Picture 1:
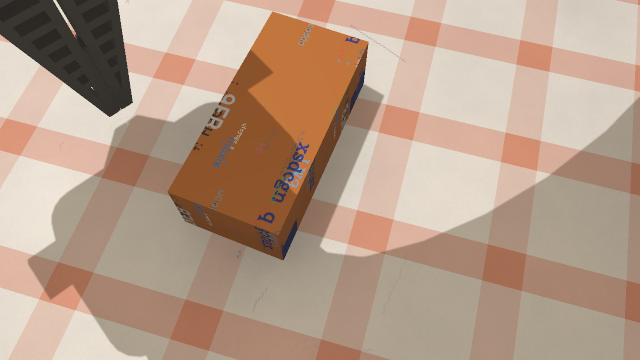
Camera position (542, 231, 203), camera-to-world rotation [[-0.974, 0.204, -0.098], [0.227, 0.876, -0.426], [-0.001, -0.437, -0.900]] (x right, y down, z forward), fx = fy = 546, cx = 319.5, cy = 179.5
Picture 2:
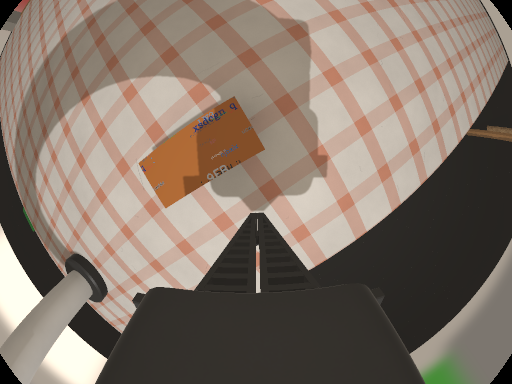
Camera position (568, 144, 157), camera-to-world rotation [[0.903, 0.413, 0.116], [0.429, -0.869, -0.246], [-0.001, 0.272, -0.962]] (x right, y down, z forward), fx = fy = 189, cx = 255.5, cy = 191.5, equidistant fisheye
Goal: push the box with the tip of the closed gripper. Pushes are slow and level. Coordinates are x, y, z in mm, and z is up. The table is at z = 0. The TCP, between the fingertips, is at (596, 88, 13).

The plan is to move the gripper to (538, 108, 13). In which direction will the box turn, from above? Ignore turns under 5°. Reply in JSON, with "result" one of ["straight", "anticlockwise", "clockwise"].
{"result": "clockwise"}
